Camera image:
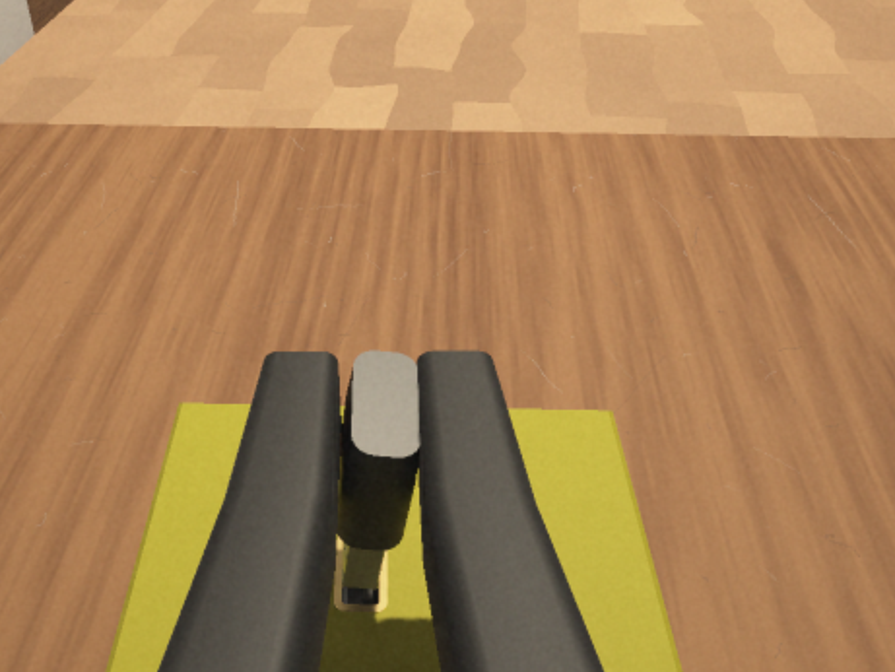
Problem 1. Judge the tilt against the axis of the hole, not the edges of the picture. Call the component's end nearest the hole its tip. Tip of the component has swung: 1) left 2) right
1

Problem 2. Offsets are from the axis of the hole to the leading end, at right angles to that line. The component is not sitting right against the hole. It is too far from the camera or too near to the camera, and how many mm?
Too near to the camera, by 1 mm.

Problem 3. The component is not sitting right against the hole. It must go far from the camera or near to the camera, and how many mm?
Far from the camera, by 1 mm.

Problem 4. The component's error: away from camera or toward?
Toward the camera.

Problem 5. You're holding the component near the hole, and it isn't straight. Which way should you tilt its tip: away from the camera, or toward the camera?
toward

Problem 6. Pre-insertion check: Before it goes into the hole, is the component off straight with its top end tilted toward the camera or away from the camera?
Its top end is tilted 7.8° toward the camera.
